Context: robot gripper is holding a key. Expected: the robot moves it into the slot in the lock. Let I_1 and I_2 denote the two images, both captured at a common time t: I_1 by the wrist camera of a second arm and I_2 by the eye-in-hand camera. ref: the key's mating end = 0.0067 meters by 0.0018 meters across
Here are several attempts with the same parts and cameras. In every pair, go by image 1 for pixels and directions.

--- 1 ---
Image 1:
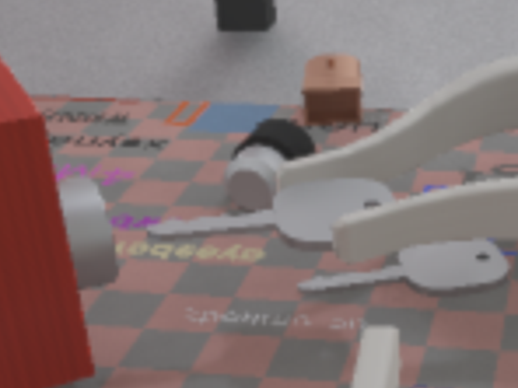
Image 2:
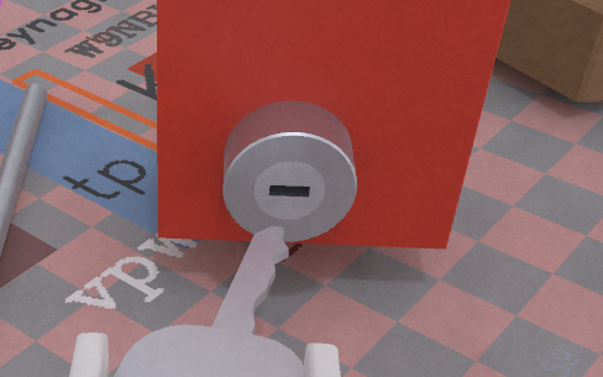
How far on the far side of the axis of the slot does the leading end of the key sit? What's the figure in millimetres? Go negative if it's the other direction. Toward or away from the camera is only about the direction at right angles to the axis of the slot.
-1.0
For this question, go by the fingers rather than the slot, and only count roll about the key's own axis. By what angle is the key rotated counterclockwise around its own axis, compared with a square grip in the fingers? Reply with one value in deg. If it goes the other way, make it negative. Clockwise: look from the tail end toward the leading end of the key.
5
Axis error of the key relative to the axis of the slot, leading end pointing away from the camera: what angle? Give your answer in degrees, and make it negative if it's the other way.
14
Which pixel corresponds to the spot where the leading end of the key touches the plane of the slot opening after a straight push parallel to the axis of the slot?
x=105, y=241

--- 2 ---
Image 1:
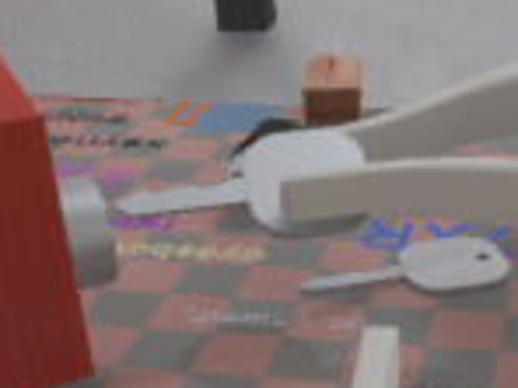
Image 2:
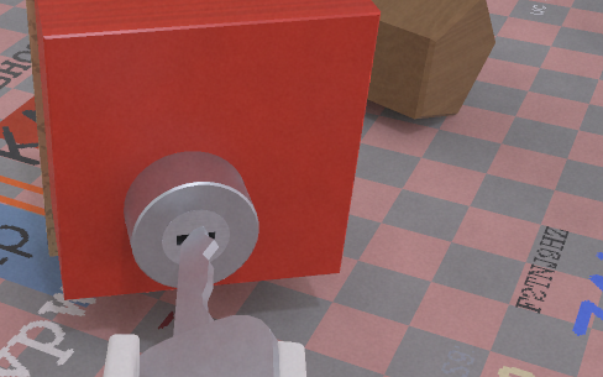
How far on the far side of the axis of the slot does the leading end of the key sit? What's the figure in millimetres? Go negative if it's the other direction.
-1.9
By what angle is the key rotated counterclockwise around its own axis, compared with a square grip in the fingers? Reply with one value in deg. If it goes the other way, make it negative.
31
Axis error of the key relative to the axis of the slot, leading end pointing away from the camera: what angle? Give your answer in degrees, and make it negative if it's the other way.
12
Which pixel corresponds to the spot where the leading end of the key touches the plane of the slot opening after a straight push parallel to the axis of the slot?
x=98, y=210

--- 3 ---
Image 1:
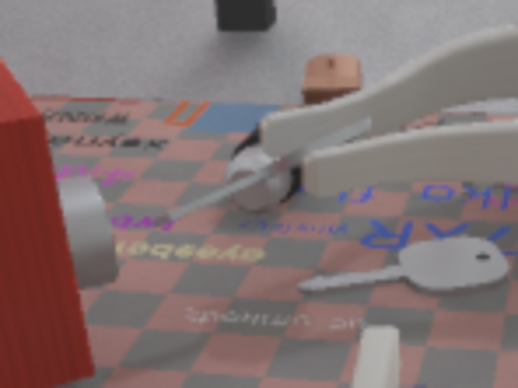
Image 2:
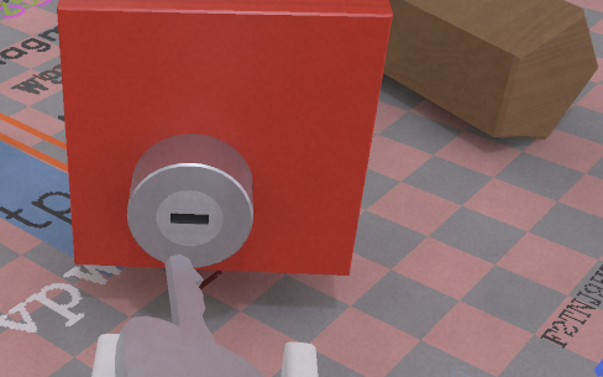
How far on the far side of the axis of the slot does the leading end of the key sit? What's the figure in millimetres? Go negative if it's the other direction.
-0.1
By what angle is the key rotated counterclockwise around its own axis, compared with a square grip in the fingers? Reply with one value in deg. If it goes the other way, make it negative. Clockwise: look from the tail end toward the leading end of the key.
-29
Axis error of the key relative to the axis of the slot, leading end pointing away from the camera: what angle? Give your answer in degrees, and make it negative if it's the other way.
-2
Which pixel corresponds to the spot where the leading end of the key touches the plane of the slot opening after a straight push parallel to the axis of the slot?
x=103, y=235

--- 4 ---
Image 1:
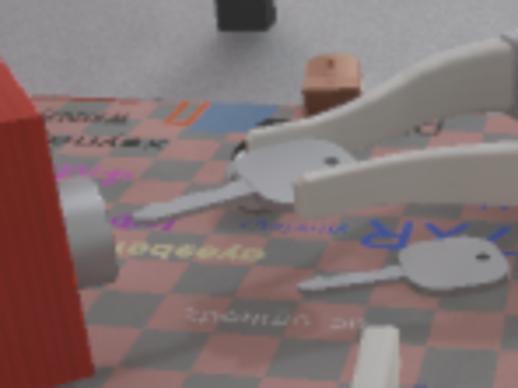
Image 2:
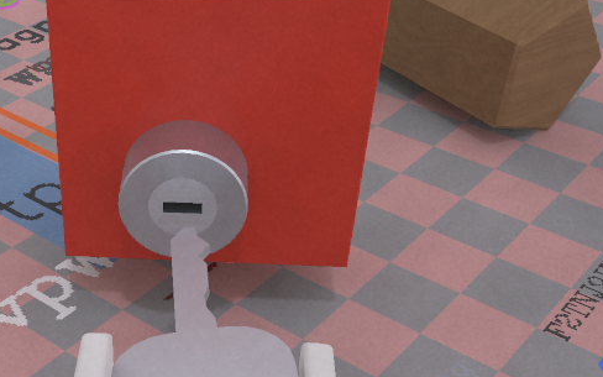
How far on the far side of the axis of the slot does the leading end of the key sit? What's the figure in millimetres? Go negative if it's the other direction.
1.4
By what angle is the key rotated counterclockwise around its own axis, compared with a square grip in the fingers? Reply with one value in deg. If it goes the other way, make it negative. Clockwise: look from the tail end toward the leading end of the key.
8
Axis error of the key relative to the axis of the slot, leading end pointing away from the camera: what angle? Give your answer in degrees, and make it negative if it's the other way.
-5
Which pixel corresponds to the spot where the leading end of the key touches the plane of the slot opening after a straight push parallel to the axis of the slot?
x=100, y=226

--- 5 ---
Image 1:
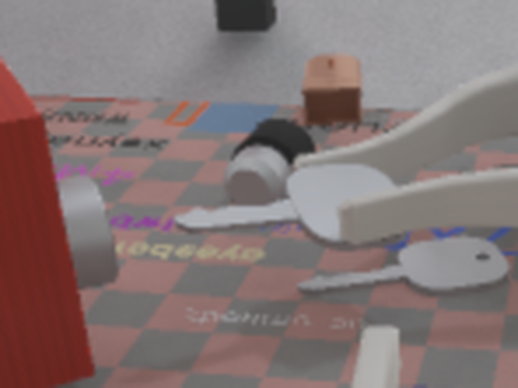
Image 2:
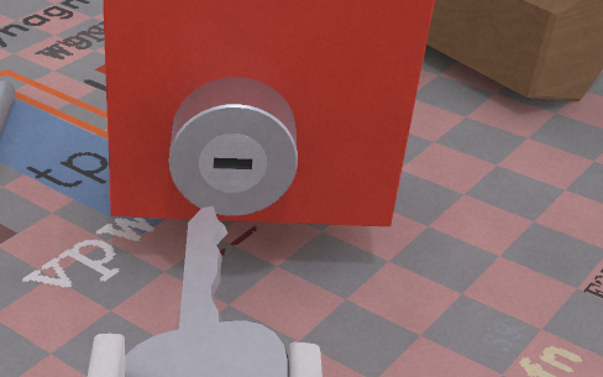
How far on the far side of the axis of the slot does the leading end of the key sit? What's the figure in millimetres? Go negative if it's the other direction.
-3.4
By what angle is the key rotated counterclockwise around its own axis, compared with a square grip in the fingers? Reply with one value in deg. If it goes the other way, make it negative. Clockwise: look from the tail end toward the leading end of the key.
19
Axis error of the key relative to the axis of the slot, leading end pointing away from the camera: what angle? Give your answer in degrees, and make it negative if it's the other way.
-3
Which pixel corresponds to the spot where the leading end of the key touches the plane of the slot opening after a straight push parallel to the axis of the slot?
x=106, y=237

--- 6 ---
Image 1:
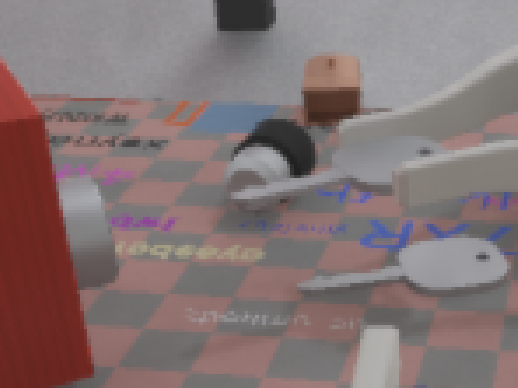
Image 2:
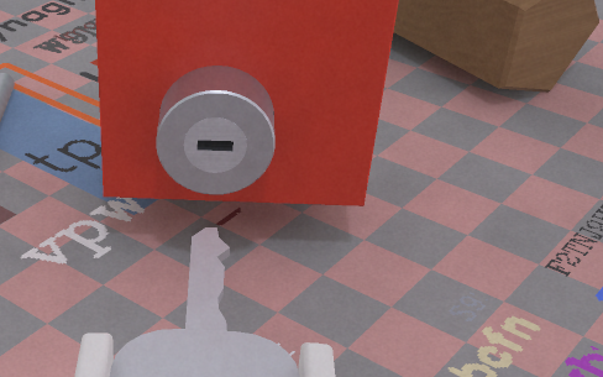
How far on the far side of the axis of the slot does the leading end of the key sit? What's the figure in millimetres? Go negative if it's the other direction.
0.0
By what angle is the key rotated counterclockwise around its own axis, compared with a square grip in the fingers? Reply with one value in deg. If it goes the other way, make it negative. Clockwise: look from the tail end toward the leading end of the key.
0
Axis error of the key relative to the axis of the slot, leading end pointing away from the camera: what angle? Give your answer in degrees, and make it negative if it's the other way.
0
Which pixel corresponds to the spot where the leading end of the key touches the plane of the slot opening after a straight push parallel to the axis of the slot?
x=101, y=228
